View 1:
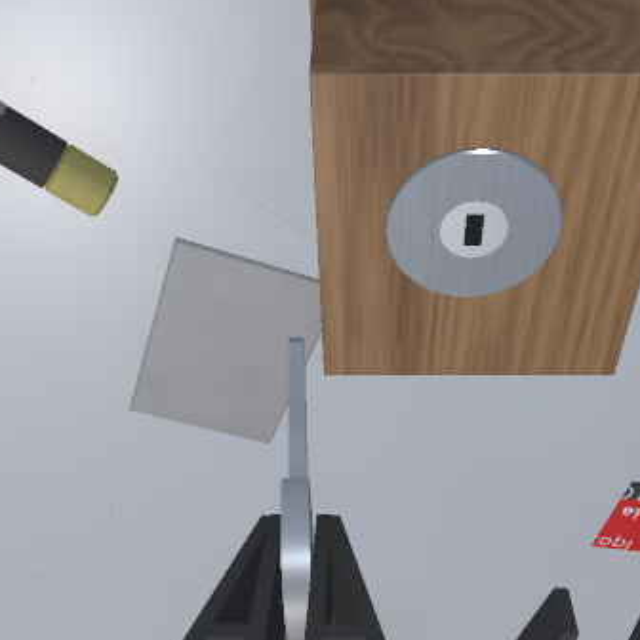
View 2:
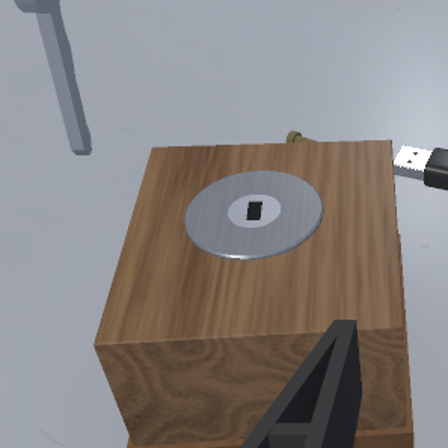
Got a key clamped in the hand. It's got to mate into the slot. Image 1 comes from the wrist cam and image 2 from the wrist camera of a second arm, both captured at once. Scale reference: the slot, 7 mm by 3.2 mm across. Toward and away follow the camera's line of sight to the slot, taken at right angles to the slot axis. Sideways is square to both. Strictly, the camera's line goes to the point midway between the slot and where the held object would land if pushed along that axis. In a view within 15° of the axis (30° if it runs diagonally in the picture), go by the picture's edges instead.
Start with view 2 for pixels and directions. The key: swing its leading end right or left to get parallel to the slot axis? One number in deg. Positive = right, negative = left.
4
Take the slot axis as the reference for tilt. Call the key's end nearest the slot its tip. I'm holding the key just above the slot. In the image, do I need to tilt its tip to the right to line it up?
Yes
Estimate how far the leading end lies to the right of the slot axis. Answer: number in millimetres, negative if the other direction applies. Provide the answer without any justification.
-31.6
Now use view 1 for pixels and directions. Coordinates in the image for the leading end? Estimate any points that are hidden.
[296, 341]
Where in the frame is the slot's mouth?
[473, 230]
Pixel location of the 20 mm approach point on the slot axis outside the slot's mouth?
[483, 302]
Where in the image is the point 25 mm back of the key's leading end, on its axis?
[298, 454]
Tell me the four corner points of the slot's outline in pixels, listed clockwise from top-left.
[466, 213], [484, 213], [481, 245], [463, 245]
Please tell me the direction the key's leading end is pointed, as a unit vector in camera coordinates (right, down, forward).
[-0.06, -0.73, 0.68]
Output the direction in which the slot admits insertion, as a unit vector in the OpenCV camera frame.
[0.00, -0.74, 0.67]
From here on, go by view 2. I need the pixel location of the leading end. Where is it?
[84, 152]
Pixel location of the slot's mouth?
[254, 210]
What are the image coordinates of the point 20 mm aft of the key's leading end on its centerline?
[63, 68]
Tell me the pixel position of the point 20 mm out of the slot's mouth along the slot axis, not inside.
[242, 141]
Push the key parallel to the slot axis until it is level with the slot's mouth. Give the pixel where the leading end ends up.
[111, 233]
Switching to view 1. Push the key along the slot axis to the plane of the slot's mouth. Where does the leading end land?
[302, 257]
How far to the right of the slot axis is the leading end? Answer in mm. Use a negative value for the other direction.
-31.4
